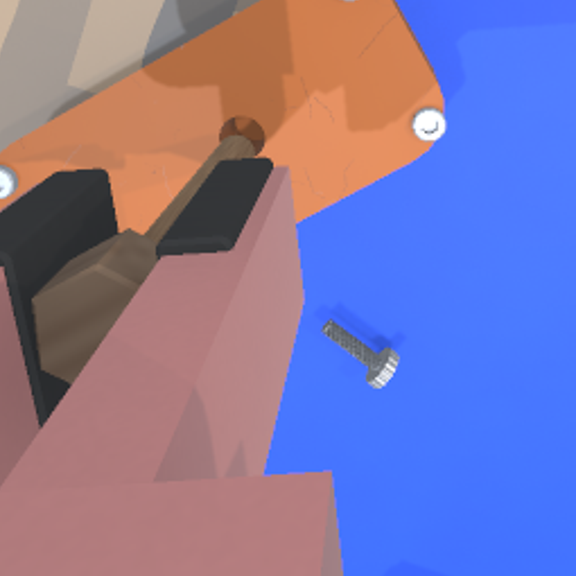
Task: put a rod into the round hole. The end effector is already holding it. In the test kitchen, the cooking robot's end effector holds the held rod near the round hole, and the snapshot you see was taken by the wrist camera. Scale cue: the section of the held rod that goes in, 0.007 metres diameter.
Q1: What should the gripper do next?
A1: It's lined up and straight, so guide it straight in.
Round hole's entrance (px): (242, 138)
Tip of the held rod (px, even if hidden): (237, 151)
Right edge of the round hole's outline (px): (265, 138)
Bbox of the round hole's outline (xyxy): [219, 116, 265, 160]
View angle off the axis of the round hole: 20.1°
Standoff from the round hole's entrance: 6.9 mm
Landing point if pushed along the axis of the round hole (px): (244, 141)
